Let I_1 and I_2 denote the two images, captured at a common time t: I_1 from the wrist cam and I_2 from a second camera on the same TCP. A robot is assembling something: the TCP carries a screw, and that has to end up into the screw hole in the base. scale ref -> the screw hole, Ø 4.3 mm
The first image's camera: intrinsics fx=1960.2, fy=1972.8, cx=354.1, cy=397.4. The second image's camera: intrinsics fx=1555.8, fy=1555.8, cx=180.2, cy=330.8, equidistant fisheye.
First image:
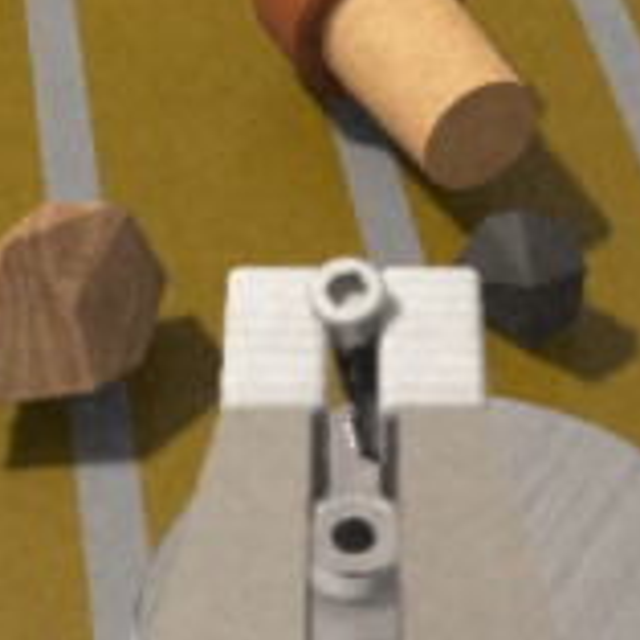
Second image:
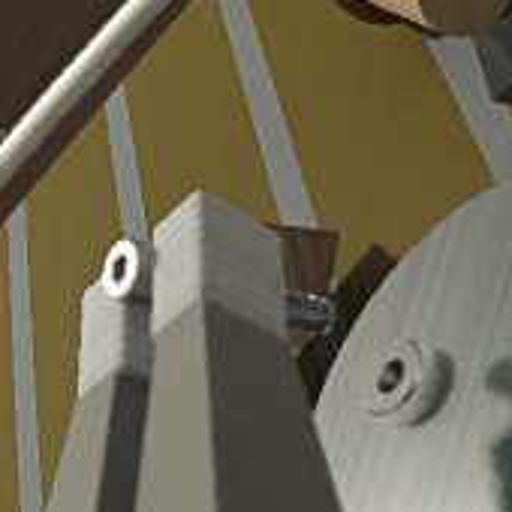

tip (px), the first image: [375, 444]
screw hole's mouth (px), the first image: [353, 535]
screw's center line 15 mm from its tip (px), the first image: [360, 360]
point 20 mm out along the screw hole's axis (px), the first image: [353, 386]
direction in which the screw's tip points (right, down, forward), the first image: [0.10, 0.47, 0.88]
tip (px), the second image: [323, 317]
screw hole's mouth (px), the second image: [391, 376]
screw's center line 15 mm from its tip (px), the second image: [210, 290]
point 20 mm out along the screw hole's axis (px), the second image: [254, 298]
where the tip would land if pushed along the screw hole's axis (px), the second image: [402, 363]
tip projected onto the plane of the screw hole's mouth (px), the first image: [374, 530]

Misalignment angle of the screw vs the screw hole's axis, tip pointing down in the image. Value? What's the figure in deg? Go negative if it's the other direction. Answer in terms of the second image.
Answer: -13.0

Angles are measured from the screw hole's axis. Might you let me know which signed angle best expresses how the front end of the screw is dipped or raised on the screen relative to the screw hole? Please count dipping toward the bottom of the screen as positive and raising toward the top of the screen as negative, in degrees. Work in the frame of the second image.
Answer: -13.0°

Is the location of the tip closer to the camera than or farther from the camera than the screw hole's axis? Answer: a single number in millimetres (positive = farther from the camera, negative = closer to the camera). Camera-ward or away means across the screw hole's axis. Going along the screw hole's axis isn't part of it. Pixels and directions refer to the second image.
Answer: -0.8

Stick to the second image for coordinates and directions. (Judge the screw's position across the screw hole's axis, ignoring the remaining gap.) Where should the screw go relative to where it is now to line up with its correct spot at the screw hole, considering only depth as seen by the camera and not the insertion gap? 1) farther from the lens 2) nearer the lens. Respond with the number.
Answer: 1

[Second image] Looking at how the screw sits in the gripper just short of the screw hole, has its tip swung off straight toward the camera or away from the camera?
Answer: Its tip has swung 8.1° away from the camera.

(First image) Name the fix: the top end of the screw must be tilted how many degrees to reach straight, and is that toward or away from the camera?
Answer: 14.4 degrees away from the camera
